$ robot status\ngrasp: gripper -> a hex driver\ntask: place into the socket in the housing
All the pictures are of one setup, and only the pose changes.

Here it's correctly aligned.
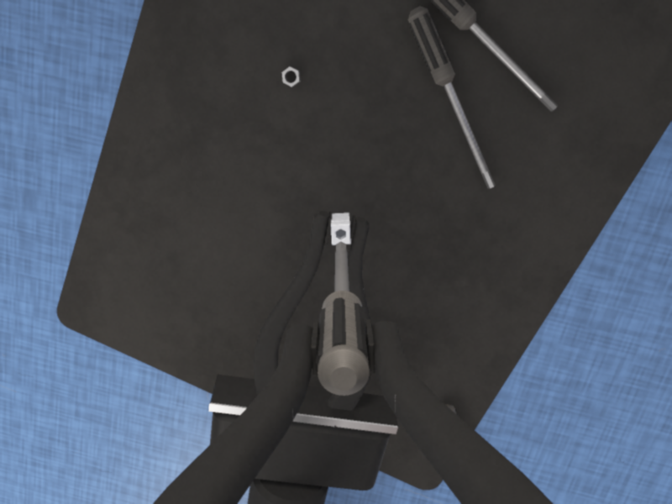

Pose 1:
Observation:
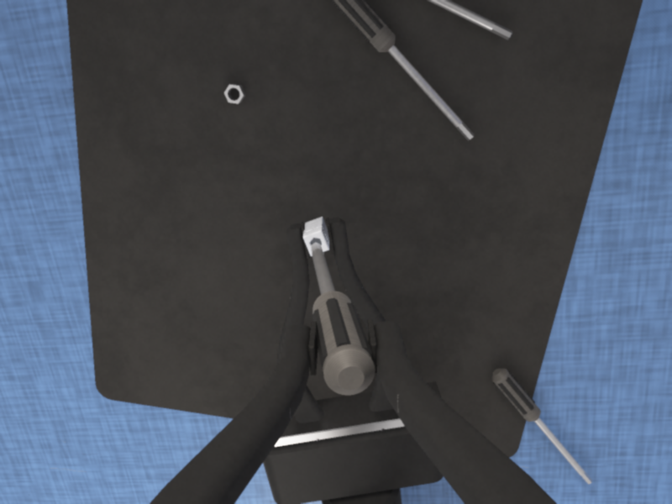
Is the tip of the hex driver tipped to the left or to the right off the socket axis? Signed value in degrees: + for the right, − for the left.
-5
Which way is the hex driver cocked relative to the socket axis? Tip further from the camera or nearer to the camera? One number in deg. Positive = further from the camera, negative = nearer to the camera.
+2
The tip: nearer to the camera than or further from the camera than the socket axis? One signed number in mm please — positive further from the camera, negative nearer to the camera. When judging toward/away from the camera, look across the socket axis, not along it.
-0.1

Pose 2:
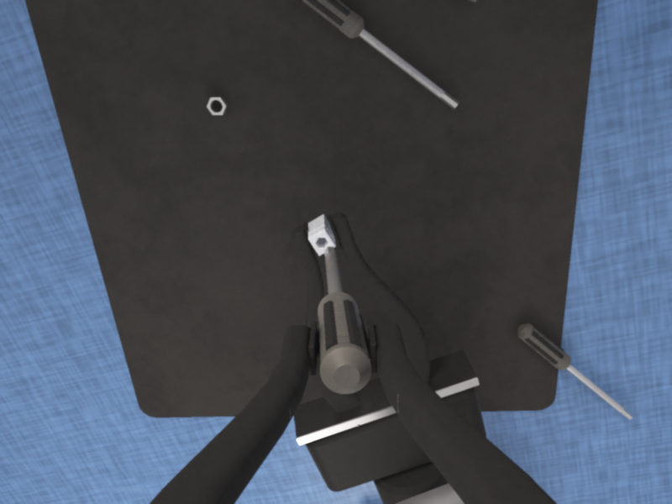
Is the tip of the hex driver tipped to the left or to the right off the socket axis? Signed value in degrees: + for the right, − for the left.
0
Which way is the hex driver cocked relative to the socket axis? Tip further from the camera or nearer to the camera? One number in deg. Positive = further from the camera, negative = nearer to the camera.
+5
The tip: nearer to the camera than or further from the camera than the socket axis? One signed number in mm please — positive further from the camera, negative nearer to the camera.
0.0

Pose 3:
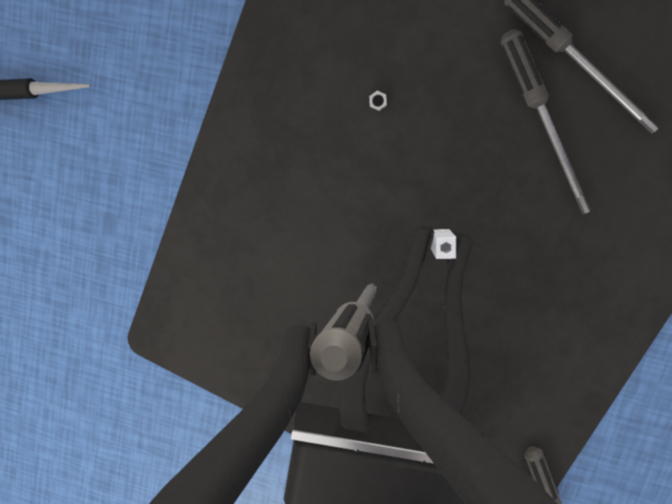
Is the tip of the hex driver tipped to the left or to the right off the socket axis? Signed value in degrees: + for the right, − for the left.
+4
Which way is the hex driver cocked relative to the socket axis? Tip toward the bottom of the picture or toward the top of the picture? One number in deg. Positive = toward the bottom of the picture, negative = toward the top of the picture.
+6
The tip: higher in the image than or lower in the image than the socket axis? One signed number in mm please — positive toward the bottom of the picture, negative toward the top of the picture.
+15.3

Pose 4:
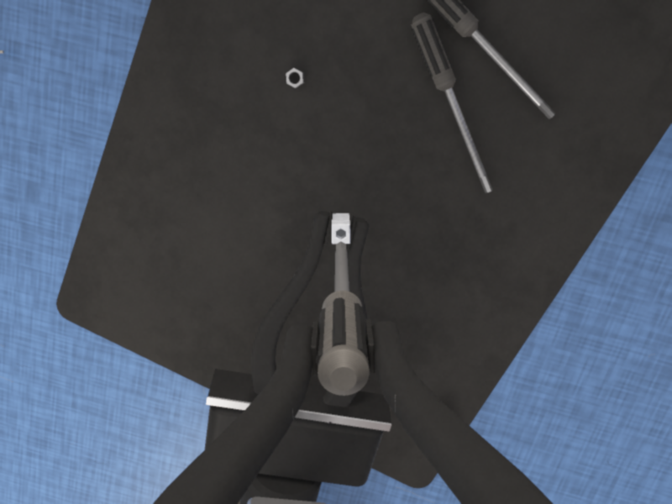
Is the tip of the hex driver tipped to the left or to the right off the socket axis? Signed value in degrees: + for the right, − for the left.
0
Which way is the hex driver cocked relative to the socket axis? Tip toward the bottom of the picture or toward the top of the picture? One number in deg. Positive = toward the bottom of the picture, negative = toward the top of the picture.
0
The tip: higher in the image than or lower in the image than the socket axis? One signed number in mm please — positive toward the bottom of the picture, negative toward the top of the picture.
-1.3

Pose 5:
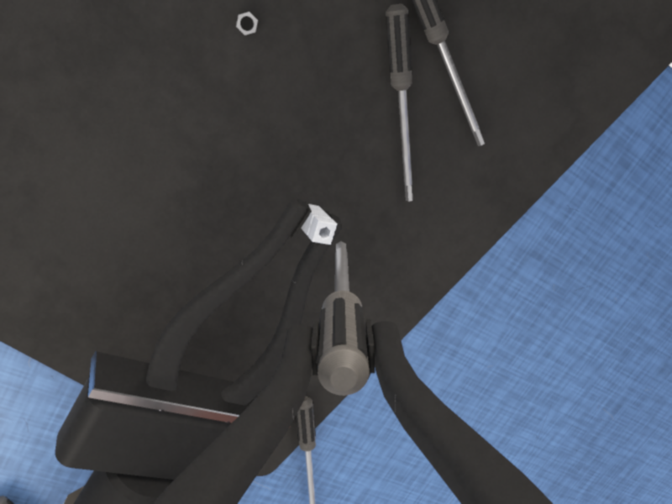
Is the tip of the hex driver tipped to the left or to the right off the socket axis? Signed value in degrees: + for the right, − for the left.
+20
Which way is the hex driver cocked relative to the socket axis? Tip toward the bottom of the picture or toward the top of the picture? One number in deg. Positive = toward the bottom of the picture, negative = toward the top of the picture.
+8
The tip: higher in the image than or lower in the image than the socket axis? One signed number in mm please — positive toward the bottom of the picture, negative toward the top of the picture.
+5.6

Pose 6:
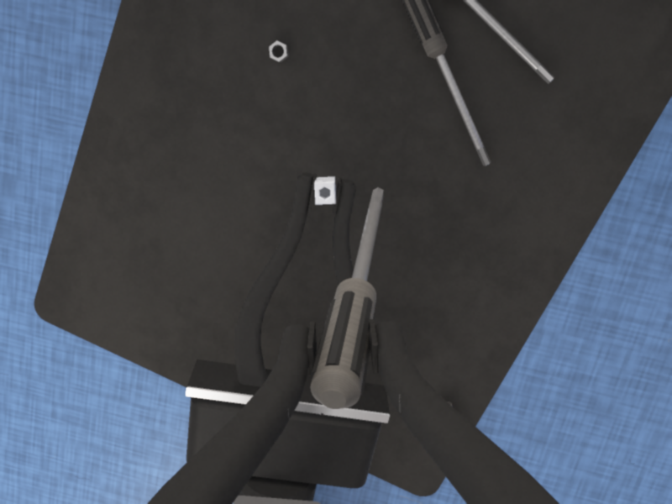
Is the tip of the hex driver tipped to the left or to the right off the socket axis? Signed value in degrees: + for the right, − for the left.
+9
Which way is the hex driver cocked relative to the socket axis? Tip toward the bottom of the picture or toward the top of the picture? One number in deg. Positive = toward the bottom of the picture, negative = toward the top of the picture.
-19
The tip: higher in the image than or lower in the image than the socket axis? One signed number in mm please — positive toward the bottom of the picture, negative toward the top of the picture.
-1.8

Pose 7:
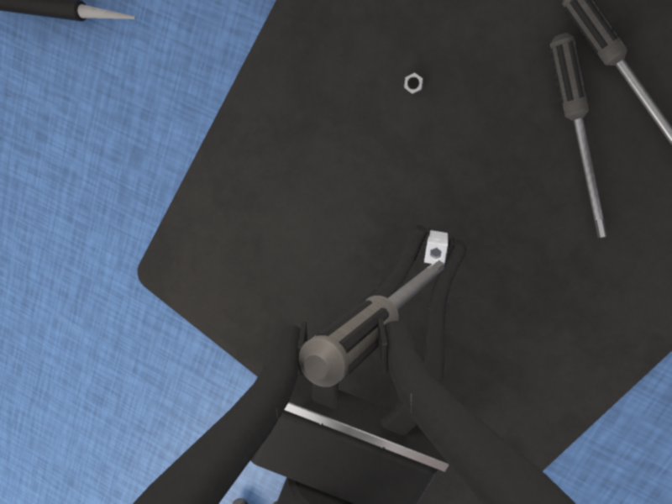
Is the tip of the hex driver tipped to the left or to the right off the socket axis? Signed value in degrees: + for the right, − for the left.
+14
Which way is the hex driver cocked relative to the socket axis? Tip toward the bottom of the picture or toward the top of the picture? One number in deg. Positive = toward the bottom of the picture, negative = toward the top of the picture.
+2
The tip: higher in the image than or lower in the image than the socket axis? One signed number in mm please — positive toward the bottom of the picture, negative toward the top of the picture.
+1.5
